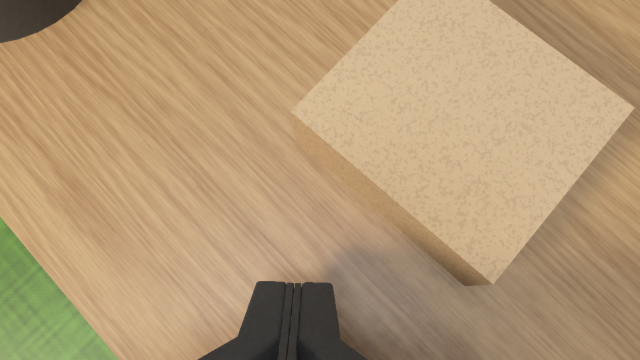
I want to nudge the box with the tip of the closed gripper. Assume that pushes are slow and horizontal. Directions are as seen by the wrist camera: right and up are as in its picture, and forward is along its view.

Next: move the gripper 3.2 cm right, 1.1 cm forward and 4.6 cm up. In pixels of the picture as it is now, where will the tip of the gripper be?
(402, 138)

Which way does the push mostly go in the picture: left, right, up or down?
up

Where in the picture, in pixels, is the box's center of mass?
(450, 125)

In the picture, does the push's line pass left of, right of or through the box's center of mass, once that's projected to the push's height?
Left of it

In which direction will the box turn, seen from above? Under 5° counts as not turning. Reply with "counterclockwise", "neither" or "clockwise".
clockwise

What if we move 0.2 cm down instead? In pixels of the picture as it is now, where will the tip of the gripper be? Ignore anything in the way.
(294, 308)

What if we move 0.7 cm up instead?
(294, 277)
